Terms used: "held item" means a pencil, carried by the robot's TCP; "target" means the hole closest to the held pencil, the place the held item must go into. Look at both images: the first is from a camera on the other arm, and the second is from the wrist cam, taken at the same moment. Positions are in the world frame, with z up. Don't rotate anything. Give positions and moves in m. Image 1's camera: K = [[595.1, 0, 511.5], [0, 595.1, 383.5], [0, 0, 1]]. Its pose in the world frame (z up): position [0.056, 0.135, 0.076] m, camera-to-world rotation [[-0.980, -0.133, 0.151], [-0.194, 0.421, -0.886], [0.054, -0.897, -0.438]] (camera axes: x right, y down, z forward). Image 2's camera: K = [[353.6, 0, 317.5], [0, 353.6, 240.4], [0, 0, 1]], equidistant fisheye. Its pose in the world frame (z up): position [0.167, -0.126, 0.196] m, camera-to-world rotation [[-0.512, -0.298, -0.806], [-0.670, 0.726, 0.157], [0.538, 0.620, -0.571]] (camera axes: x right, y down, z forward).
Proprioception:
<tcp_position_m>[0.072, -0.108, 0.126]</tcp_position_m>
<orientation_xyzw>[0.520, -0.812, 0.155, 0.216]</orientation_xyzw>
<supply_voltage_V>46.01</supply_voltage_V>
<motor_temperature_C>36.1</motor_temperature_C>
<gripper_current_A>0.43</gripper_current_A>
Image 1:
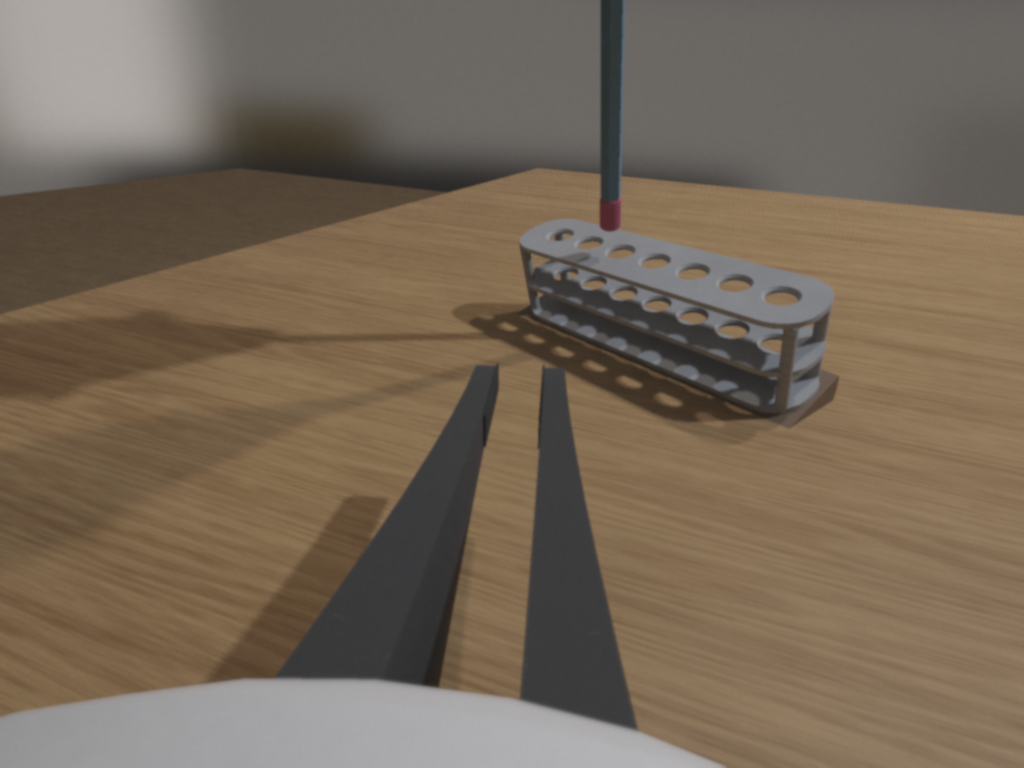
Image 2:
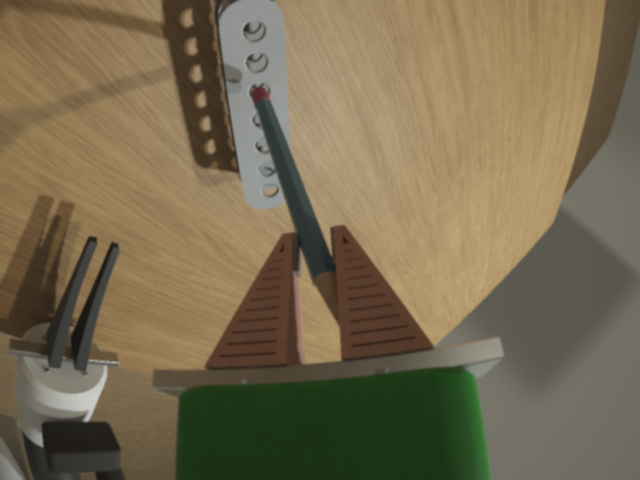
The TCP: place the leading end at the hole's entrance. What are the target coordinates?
[0.066, -0.109, 0.116]
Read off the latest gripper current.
0.43 A
